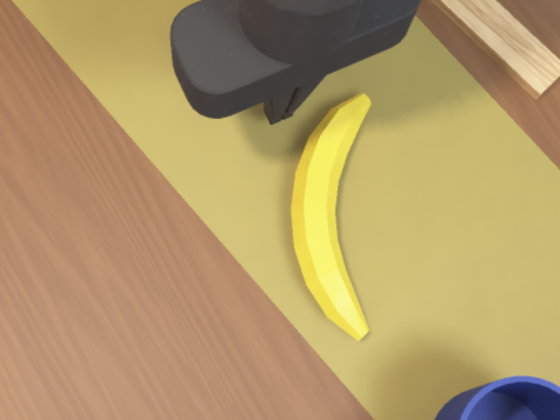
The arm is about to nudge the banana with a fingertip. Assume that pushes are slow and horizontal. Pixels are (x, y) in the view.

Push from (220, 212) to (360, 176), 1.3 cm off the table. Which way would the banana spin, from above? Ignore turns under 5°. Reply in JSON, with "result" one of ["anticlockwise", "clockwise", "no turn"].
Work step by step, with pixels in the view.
In the view, it goes mostly right.
The center of mass is at (325, 210).
The push's line passes above the center of mass.
Pushing right, above the center of mass, turns it clockwise.
Answer: {"result": "clockwise"}
